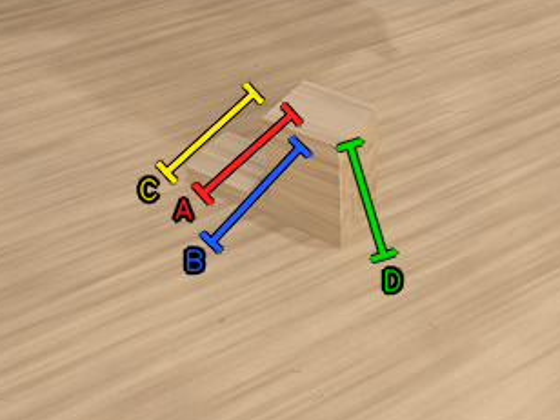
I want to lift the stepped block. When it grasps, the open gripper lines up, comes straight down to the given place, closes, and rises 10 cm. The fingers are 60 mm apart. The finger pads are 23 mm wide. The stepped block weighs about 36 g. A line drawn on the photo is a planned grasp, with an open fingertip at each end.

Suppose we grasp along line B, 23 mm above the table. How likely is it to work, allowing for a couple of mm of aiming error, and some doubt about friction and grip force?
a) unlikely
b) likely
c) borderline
a
